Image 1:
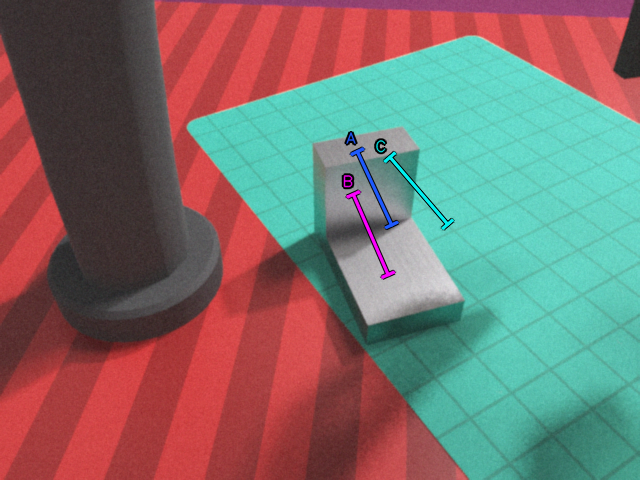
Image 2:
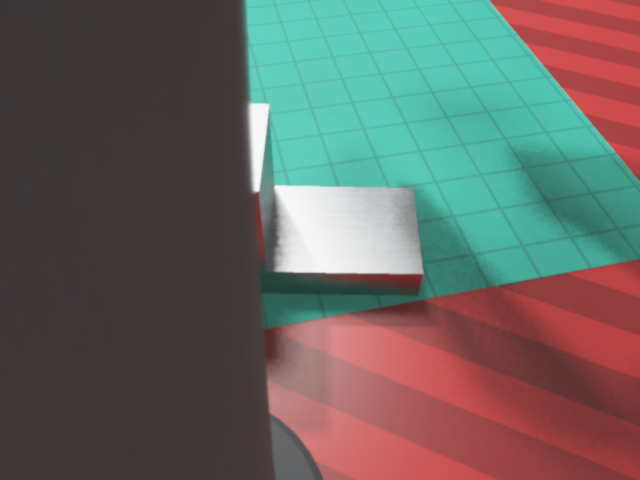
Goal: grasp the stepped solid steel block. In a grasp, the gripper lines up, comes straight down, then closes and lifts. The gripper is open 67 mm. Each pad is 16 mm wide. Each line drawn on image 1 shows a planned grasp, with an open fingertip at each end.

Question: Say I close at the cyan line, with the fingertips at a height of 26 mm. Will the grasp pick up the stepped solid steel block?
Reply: No.
